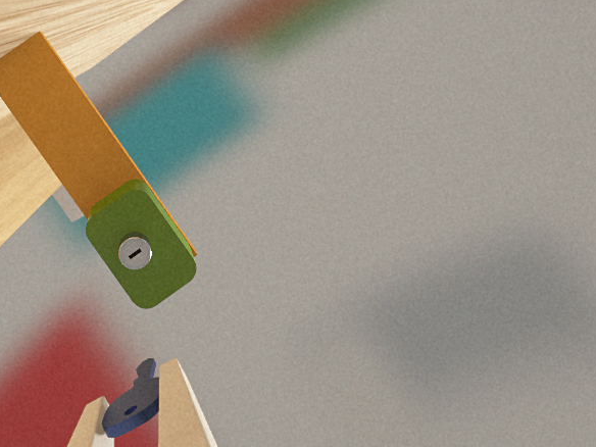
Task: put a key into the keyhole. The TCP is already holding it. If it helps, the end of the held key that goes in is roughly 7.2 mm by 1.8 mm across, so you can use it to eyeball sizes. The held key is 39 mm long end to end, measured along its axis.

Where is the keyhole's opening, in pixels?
(135, 253)

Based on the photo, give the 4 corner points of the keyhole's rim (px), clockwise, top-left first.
(128, 256), (139, 248), (141, 251), (130, 259)

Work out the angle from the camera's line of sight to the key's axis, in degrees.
21°

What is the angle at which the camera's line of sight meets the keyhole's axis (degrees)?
23°

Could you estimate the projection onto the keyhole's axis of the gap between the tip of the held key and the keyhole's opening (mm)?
80 mm

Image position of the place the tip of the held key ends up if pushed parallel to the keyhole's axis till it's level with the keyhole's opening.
(139, 261)

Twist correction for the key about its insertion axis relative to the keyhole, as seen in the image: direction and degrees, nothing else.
counterclockwise 7°

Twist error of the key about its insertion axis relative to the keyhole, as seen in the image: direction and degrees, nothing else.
clockwise 7°

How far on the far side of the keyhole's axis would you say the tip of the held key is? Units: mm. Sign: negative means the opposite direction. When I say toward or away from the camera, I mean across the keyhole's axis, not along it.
4

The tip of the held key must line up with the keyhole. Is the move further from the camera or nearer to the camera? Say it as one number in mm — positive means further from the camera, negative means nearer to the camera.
-4

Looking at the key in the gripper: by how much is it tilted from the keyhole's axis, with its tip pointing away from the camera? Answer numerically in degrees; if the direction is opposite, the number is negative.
15

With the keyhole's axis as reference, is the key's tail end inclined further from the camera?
No
